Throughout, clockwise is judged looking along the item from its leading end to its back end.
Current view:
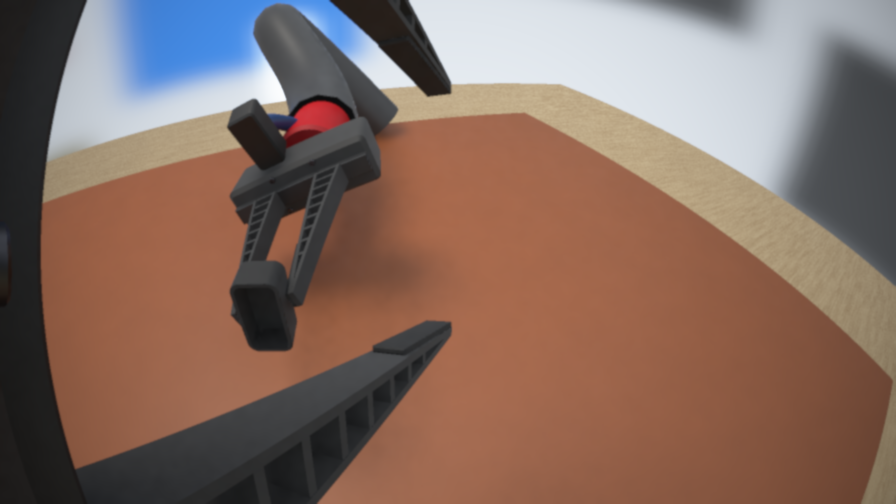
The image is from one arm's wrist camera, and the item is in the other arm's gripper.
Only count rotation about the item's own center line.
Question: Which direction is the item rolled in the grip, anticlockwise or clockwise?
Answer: Clockwise
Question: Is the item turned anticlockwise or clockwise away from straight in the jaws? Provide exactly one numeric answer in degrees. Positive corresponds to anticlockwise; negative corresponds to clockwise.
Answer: -21
